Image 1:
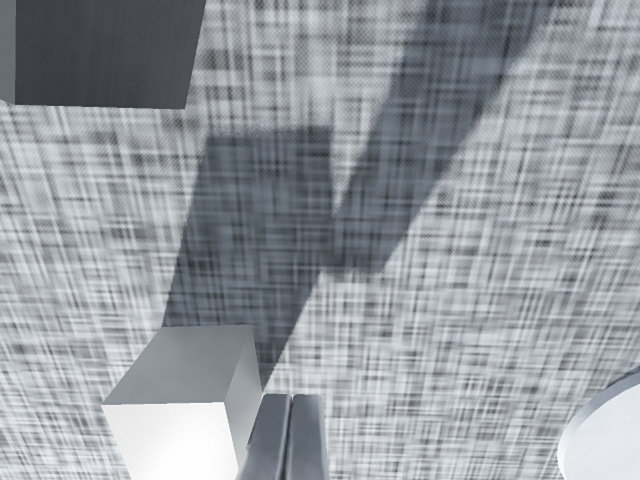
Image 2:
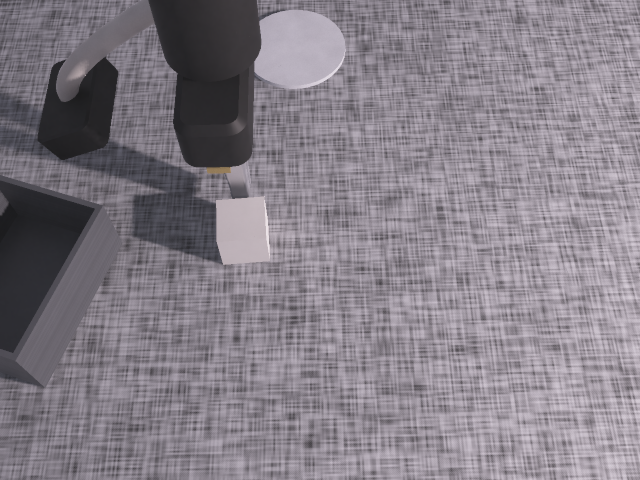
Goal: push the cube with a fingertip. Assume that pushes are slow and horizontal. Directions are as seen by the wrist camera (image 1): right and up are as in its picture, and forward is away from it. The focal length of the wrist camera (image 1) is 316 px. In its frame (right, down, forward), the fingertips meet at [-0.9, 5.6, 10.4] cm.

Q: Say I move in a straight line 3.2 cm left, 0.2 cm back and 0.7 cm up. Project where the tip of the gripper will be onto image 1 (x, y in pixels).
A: [191, 392]

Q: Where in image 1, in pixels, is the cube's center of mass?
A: [197, 398]

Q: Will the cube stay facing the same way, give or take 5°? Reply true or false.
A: false

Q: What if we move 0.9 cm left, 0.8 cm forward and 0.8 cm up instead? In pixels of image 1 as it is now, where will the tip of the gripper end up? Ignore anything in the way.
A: [269, 373]

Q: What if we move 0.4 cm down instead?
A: [291, 422]

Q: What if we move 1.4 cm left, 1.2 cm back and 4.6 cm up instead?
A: [240, 272]

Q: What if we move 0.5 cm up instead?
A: [294, 395]

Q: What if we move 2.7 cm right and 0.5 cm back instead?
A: [378, 419]
